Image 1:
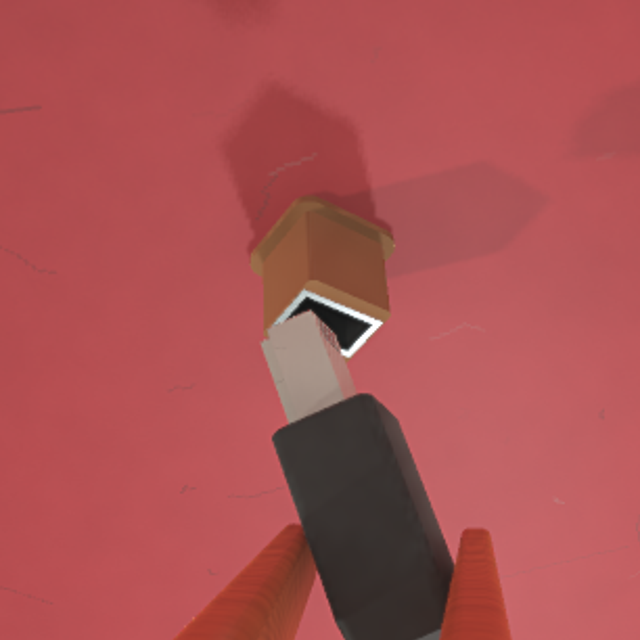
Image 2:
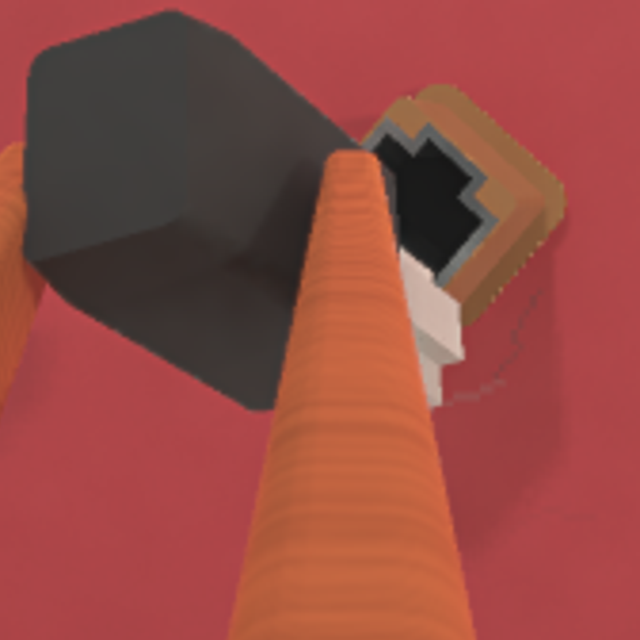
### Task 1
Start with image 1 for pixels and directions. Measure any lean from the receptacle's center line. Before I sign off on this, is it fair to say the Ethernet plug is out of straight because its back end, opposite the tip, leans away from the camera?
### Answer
Yes
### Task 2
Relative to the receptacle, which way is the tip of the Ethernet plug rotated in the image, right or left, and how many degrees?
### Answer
Left, 15.8 degrees
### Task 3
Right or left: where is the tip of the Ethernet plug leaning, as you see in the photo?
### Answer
left
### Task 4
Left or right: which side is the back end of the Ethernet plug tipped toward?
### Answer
Right
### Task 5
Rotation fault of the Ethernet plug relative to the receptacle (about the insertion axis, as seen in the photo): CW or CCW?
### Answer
CW
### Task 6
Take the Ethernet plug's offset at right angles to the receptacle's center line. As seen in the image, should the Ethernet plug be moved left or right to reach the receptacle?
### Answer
Right
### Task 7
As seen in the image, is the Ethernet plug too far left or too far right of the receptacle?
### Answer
Too far left
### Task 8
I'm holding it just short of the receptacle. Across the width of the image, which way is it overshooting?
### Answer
To the left.
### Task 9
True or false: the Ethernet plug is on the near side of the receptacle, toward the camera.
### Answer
True
